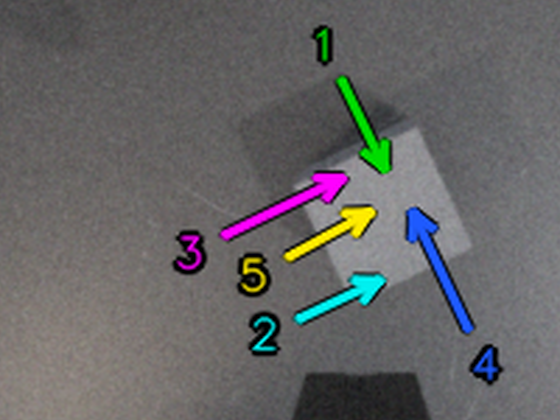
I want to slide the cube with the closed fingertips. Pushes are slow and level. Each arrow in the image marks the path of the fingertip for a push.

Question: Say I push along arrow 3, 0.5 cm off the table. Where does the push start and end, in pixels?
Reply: From (225, 235) to (341, 178)

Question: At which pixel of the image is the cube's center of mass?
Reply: (382, 205)

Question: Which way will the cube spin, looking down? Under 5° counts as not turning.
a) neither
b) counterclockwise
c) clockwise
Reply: c
